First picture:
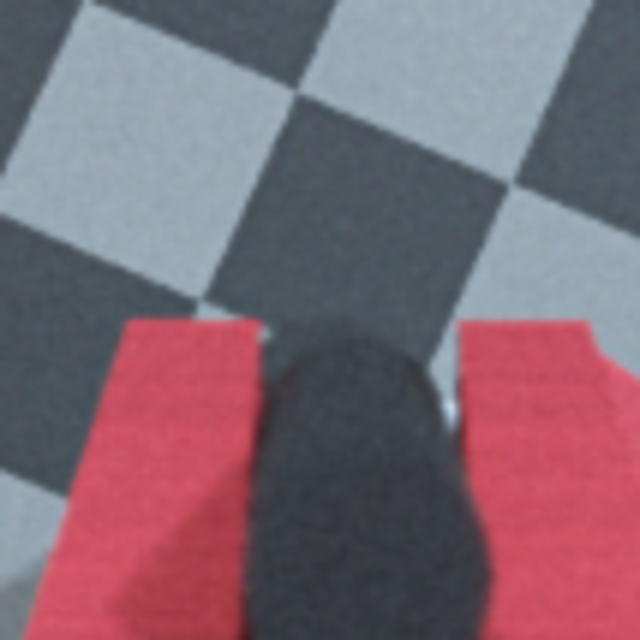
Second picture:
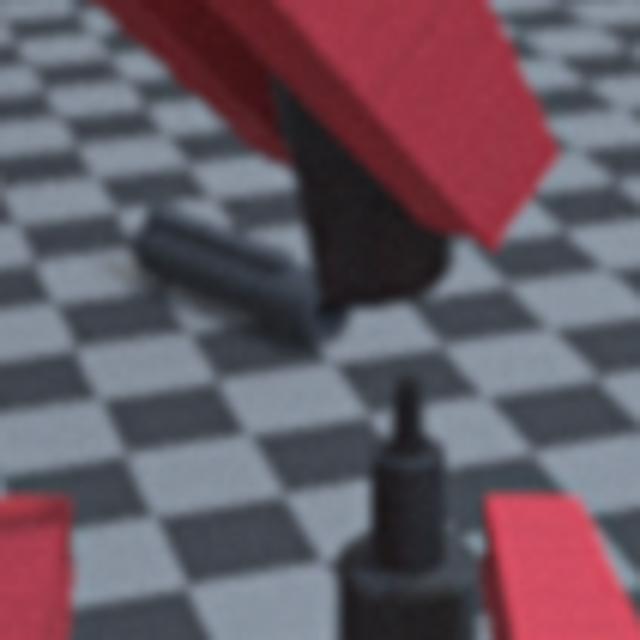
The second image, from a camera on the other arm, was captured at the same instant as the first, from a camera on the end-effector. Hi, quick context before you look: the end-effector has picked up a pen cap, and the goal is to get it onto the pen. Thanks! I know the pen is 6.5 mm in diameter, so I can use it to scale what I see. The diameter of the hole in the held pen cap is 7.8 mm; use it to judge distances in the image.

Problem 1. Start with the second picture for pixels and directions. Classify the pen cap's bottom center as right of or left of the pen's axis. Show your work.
Bottom at [384, 271], pen at [408, 375]
Gap along the axis ≈ 10.2 mm
Pushed straight on, it lands at [384, 398]
Its miss has a component of 23.3 px left
Scale that way ≈ 13.3 px/mm
Offset = 23.3 / 13.3 = 1.8 mm
So: Left
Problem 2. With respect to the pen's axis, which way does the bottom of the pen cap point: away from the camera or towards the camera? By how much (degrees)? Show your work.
If it were straight, the pen cap would be seen about 66° from end-on
It's seen about 58° from end-on
Its upper end leans 66 - 58 = 8° towards the camera, so its bottom points away from the camera
So: Away, 8°
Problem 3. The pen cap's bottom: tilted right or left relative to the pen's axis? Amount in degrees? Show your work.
Bottom at [384, 271]
10 mm back along its center line: [362, 149]
If it were straight, that would be at [384, 138]
The difference has a component of 22.0 px left
At about 14.4 px/mm, that's 22.0 / 14.4 = 1.5 mm
Its upper end leans asin(1.5 / 10) = 9° that way, so its bottom points right
So: Right, 9°
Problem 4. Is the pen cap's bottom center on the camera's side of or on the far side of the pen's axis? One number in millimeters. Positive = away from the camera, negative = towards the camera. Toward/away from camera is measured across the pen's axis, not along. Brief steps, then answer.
Bottom at [384, 271], pen at [408, 375]
Gap along the axis ≈ 10.2 mm
Pushed straight on, it lands at [384, 398]
Its miss has a component of 22.6 px towards the camera
Scale that way ≈ 6.04 px/mm
Offset = 22.6 / 6.04 = 3.7 mm
So: -3.7
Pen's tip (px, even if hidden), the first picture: [328, 377]
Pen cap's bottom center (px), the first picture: [355, 428]
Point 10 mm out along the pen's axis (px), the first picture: [327, 360]
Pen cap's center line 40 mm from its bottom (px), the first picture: [366, 563]
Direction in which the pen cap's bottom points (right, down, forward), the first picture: [-0.01, -0.07, 1.00]
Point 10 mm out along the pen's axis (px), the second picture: [408, 252]
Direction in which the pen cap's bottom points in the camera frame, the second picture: [0.19, 0.79, 0.58]
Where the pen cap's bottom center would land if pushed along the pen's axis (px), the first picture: [354, 441]
